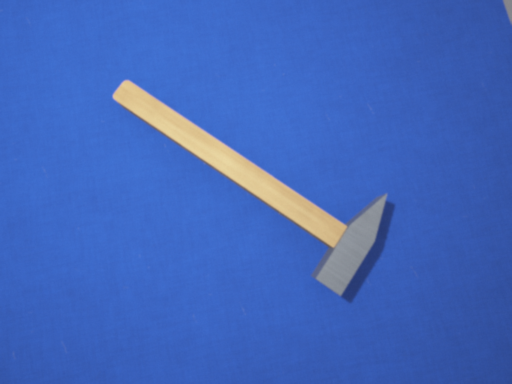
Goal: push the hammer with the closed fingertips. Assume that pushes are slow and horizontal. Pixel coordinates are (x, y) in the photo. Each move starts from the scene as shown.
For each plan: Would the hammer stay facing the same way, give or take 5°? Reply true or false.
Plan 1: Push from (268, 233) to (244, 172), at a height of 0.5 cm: false
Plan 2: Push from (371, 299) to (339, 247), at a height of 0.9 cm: true
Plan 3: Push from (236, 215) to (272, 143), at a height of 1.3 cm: false
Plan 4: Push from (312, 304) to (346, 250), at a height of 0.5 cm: false
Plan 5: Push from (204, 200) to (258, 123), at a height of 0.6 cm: false
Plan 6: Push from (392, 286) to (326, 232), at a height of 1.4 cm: true
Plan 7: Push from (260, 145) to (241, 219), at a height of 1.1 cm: false
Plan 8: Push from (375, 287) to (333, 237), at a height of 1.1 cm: true
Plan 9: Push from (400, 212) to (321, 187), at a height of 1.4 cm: false
